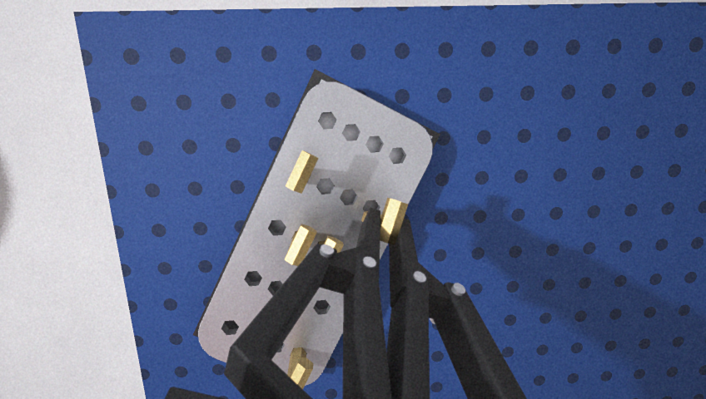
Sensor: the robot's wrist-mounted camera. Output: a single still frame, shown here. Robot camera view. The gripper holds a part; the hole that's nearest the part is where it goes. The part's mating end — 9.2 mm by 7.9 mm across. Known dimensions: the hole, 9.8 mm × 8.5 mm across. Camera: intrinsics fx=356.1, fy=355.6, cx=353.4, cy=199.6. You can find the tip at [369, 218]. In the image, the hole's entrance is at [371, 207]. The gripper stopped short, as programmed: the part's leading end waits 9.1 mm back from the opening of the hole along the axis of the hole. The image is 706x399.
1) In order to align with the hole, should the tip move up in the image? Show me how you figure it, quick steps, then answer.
Tip at [369, 218], hole at [371, 207]
Gap along the axis ≈ 9.1 mm
Pushed straight in, it lands at [367, 214]
Its miss has a component of 6.7 px down in the image
Scale that way ≈ 1.81 px/mm
Offset = 6.7 / 1.81 = 3.7 mm
Answer: yes

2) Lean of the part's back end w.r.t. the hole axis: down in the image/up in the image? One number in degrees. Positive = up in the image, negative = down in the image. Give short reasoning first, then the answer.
Tip at [369, 218]
30 mm back along its center line: [383, 227]
If it were straight, that would be at [378, 232]
The difference has a component of 4.6 px up in the image
At about 2.24 px/mm, that's 4.6 / 2.24 = 2.1 mm
Its back end leans asin(2.1 / 30) = 4° that way, so its tip points down in the image
Answer: 4

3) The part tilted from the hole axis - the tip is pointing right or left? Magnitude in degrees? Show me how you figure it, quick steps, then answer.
Tip at [369, 218]
30 mm back along its center line: [383, 227]
If it were straight, that would be at [378, 232]
The difference has a component of 5.4 px right
At about 2.28 px/mm, that's 5.4 / 2.28 = 2.4 mm
Its back end leans asin(2.4 / 30) = 5° that way, so its tip points left
Answer: 5 degrees left

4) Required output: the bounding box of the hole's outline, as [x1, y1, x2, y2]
[363, 200, 379, 215]

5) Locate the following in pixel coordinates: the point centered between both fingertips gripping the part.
[384, 224]

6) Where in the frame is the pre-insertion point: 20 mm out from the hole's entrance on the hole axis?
[376, 215]

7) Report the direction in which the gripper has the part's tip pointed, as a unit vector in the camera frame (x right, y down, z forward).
[-0.16, -0.09, 0.98]

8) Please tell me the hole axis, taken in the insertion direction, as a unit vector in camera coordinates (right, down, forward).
[-0.08, -0.16, 0.98]

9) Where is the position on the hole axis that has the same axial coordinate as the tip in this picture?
[373, 211]

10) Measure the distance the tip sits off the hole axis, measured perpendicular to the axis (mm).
4.3

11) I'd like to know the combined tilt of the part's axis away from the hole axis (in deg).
6
